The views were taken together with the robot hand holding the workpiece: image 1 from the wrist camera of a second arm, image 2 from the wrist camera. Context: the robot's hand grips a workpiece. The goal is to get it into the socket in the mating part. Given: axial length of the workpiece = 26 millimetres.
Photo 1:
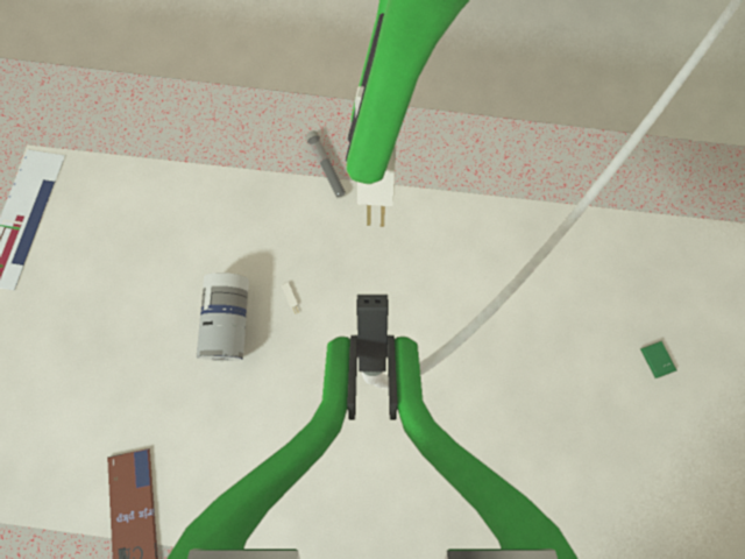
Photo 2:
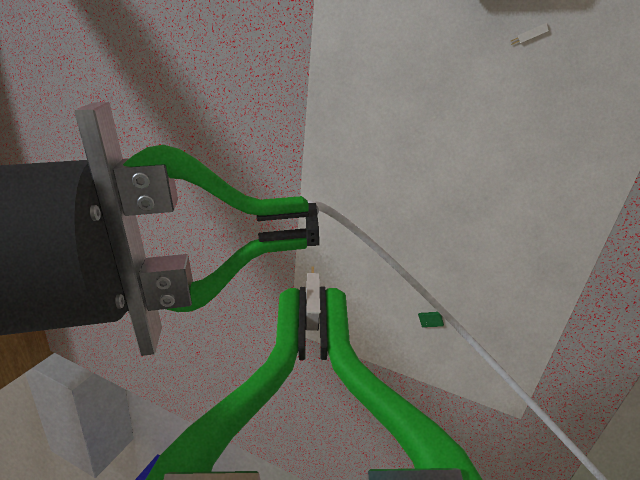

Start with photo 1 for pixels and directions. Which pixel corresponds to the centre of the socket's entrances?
x=372, y=300
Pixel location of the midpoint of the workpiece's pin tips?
x=375, y=225
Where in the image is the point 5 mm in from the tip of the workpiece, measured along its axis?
x=375, y=204
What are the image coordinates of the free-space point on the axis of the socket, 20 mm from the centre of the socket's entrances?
x=372, y=234
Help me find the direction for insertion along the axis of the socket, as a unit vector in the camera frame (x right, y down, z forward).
[0.00, 0.67, 0.74]
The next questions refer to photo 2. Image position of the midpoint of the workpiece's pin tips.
x=312, y=271
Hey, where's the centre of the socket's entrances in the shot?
x=313, y=237
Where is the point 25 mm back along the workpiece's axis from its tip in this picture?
x=312, y=319
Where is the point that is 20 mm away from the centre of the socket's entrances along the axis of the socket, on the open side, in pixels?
x=315, y=264
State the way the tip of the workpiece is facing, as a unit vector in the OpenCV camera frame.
[-0.02, -0.44, 0.90]
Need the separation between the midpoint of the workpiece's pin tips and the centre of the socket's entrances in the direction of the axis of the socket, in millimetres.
23 mm
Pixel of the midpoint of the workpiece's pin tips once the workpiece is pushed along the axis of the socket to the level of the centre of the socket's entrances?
x=310, y=239
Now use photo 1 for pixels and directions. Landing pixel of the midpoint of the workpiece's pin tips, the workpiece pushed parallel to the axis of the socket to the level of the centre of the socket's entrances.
x=375, y=304
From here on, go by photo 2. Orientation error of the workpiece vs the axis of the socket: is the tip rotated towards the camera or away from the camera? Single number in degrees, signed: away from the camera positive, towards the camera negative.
0
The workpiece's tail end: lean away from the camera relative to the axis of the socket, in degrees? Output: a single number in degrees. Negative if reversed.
0
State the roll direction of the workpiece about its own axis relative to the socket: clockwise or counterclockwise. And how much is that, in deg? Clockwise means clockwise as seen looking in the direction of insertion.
Clockwise, 5°
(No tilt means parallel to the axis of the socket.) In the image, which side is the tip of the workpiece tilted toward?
Right
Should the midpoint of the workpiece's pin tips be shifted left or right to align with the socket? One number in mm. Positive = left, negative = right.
-1
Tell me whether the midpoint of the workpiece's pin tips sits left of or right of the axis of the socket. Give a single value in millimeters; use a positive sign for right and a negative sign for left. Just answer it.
-1
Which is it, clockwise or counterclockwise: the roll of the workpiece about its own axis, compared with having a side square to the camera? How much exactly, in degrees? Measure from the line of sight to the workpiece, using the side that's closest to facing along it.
Unclear from this view: somewhere between 25° clockwise and 4° counterclockwise. I'd look again from closer, or from another side.
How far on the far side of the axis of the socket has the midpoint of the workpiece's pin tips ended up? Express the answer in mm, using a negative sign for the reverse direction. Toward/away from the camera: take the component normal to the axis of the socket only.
1
